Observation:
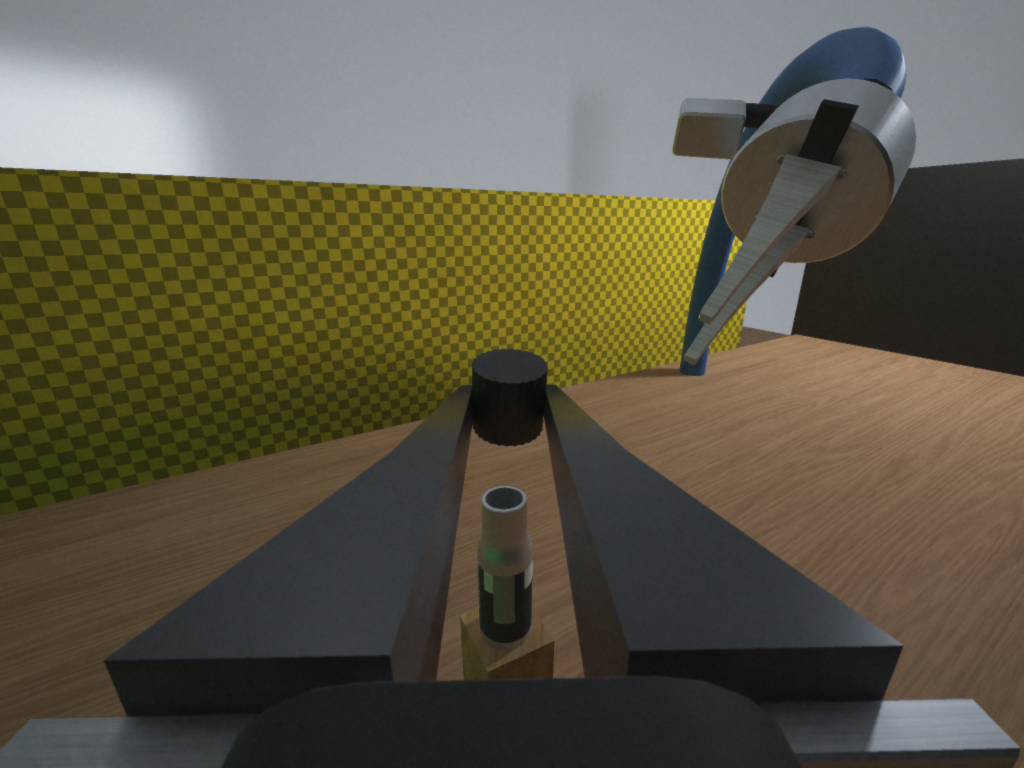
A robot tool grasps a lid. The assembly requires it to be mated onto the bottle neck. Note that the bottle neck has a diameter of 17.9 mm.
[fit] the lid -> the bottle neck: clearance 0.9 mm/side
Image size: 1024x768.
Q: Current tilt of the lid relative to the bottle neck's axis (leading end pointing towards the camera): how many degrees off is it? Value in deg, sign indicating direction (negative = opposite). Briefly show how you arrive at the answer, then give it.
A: If it were straight, the lid would be seen about 65° from end-on
It's seen about 55° from end-on
Its back end leans 65 - 55 = 10° closer to the camera, so its leading end points farther from the camera
So: -10
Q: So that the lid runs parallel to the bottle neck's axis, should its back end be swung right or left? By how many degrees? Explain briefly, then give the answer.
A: Leading end at (507, 424)
20 mm back along its center line: (509, 376)
If it were straight, that would be at (507, 372)
The difference has a component of 2.2 px right
At about 2.89 px/mm, that's 2.2 / 2.89 = 0.8 mm
Its back end leans asin(0.8 / 20) = 2° that way, so its leading end points left
So: left, 2°
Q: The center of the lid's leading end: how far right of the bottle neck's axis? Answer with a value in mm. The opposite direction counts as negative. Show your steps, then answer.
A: Leading end at (507, 424), bottle neck at (504, 498)
Gap along the axis ≈ 30.8 mm
Pushed straight on, it lands at (508, 497)
Its miss has a component of 4.2 px right
Scale that way ≈ 2.58 px/mm
Offset = 4.2 / 2.58 = 1.6 mm
So: 1.6
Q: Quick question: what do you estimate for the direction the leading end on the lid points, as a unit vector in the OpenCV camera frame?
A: [-0.04, 0.87, 0.50]
